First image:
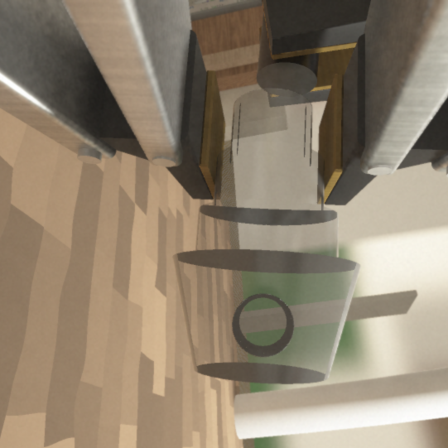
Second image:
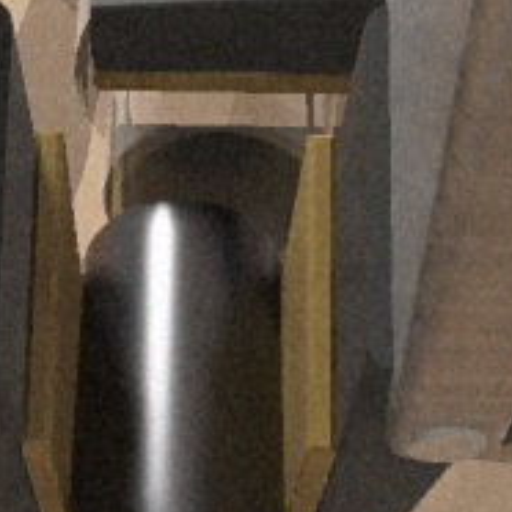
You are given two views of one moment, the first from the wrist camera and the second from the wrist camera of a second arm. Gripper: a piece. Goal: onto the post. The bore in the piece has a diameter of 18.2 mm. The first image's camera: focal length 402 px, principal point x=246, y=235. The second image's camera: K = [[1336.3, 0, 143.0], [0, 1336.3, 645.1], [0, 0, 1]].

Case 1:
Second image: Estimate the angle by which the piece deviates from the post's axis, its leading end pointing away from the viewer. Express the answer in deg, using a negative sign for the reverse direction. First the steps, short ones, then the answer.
Leading end at x=218, y=204
10 mm back along its center line: x=219, y=122
If it were straight, that would be at x=218, y=126
The difference has a component of 3.9 px toward the viewer
At about 8.12 px/mm, that's 3.9 / 8.12 = 0.5 mm
Its back end leans asin(0.5 / 10) = 3° that way, so its leading end points away from the viewer
So: 3
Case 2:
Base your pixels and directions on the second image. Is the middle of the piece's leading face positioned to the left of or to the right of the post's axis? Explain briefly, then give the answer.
Leading end at x=218, y=204, post at x=181, y=271
Gap along the axis ≈ 10.7 mm
Pushed straight on, it lands at x=217, y=294
Its miss has a component of 36.2 px to the right
Scale that way ≈ 11.22 px/mm
Offset = 36.2 / 11.22 = 3.2 mm
So: right
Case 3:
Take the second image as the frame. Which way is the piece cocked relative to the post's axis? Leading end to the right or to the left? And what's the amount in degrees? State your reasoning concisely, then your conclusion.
Leading end at x=218, y=204
10 mm back along its center line: x=219, y=122
If it were straight, that would be at x=218, y=126
The difference has a component of 0.4 px to the right
At about 10.35 px/mm, that's 0.4 / 10.35 = 0.0 mm
Its back end leans asin(0.0 / 10) = 0° that way
So: 0°
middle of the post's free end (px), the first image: x=286, y=80
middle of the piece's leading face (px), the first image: x=272, y=109
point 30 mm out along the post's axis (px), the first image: x=277, y=180
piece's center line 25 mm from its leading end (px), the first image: x=268, y=197
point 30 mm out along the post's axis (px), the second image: x=186, y=32
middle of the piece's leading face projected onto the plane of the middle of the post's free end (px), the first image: x=276, y=73
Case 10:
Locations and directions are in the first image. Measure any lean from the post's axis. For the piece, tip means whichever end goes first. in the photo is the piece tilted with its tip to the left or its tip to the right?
left
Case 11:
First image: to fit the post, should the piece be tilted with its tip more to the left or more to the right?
right
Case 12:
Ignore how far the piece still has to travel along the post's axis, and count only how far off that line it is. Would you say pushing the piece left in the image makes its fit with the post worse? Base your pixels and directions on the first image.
Yes
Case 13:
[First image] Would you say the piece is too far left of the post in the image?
Yes
